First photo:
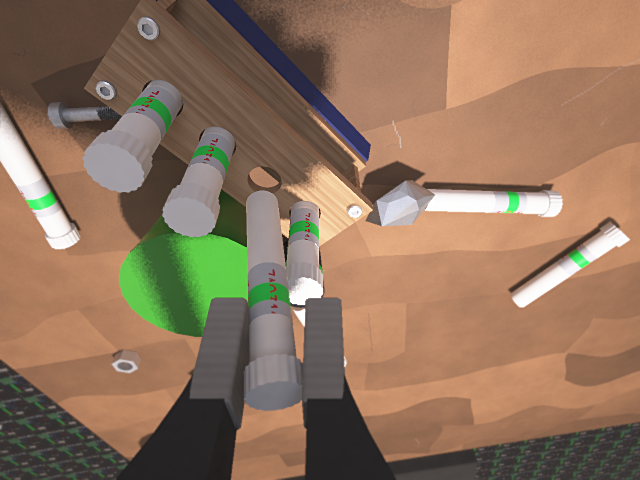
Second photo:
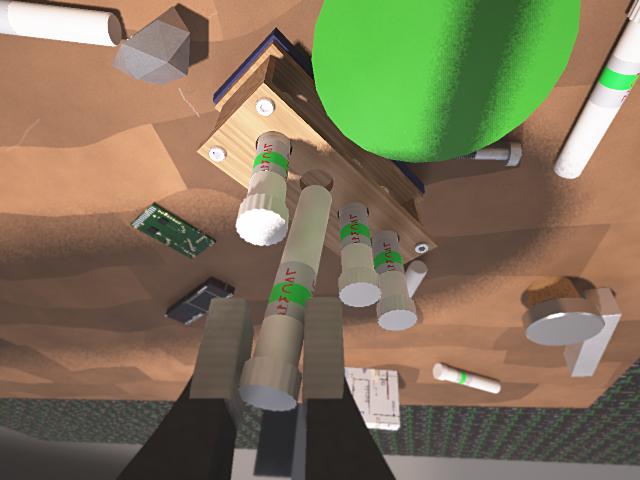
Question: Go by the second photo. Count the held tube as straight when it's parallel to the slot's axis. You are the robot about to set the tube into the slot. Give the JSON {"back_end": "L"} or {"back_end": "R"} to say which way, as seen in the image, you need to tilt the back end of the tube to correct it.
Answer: {"back_end": "R"}
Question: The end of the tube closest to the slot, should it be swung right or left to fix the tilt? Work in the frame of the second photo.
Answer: It should be swung left.
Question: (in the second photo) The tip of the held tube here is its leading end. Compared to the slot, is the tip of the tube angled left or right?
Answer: Right.
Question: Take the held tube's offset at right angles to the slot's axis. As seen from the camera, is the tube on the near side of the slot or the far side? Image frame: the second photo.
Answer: near
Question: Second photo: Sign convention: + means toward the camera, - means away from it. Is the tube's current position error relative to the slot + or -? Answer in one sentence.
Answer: The error is +.
